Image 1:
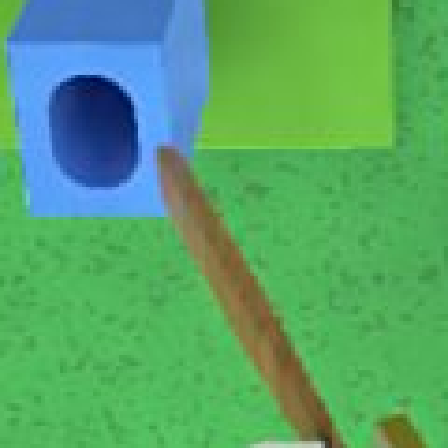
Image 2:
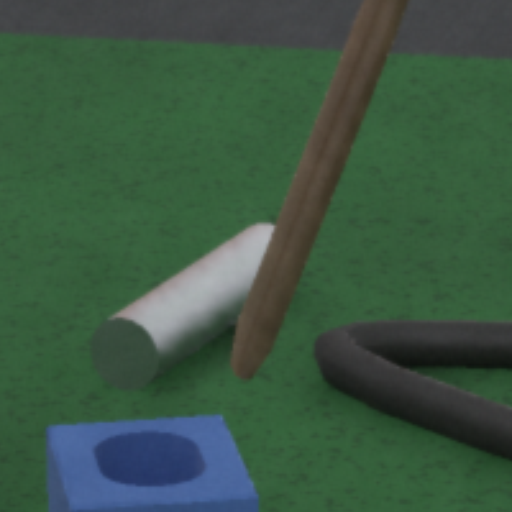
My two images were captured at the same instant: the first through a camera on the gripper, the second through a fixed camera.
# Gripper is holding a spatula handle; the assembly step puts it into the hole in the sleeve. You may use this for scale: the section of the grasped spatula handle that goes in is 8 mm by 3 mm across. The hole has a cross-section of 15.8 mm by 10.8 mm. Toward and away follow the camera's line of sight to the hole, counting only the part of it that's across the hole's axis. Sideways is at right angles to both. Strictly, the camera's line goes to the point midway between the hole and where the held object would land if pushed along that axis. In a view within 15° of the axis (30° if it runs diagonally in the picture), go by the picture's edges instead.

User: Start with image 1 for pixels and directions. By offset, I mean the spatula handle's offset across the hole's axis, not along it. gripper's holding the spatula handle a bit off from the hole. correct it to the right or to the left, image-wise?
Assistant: to the left
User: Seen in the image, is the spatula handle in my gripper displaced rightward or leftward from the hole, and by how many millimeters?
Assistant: Rightward, 9 mm
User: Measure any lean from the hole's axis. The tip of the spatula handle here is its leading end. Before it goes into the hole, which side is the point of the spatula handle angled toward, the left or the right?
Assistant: It's angled toward the left.
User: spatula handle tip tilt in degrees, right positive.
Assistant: -20
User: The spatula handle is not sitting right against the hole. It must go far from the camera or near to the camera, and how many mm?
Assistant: Far from the camera, by 4 mm.
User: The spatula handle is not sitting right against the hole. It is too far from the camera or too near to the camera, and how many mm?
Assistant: Too near to the camera, by 4 mm.
